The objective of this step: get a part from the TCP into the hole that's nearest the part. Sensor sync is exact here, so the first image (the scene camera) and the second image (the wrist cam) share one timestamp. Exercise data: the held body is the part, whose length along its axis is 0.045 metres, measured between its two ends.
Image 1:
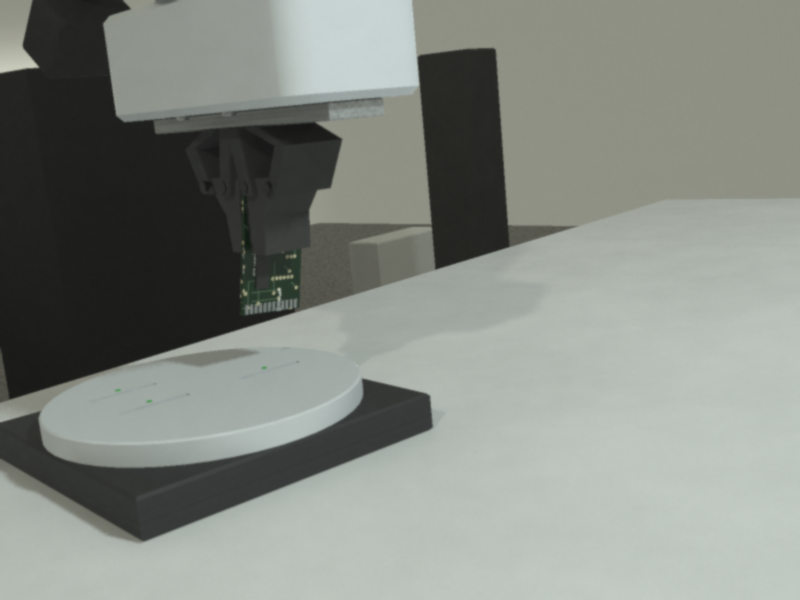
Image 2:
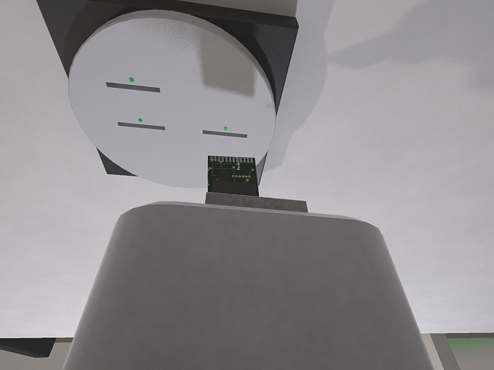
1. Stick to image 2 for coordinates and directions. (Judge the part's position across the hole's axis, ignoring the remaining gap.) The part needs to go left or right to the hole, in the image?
Left
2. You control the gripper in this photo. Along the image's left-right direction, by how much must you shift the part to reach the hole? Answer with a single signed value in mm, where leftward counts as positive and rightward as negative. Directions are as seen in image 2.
+4.6 mm
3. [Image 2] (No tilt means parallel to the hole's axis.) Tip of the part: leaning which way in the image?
Left
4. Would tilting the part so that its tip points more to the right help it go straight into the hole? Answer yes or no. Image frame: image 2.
yes
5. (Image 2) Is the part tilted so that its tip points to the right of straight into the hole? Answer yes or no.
no
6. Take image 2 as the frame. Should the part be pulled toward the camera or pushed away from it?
pushed
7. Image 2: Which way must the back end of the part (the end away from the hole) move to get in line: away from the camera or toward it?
Toward it
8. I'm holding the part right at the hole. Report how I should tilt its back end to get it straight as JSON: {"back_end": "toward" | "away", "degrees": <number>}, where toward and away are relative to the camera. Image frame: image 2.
{"back_end": "toward", "degrees": 7}
